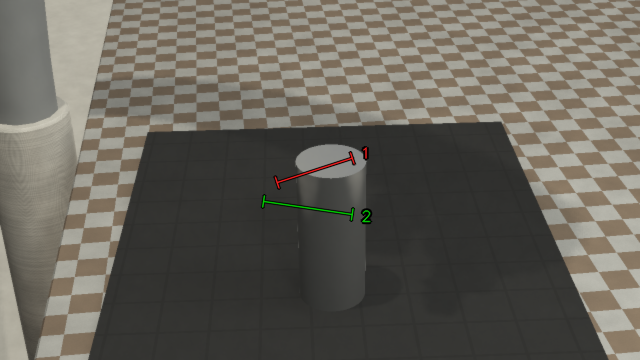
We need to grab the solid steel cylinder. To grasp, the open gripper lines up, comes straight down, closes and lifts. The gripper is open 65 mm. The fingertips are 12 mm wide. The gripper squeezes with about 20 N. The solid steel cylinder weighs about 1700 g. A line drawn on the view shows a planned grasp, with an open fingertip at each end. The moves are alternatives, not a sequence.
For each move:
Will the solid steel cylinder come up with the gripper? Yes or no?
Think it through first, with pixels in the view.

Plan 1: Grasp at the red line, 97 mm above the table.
Open fingertips: (277, 182) and (352, 158)
Way in: clear.
The fingers overlap it by 17 mm from their tips.
They meet a corner or a slope.
That's too steep for friction to hold.
Answer: No

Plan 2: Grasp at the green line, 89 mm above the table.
Open fingertips: (263, 201) and (352, 214)
Way in: clear.
The fingers overlap it by 25 mm from their tips.
They meet a corner or a slope.
That's too steep for friction to hold.
Answer: No
